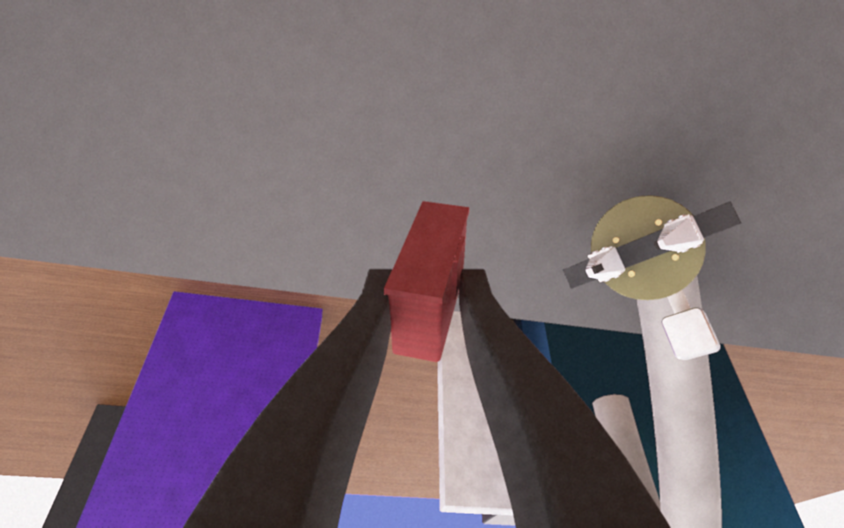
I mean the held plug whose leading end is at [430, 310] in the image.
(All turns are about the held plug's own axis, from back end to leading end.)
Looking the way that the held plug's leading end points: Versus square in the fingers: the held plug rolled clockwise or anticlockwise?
Clockwise
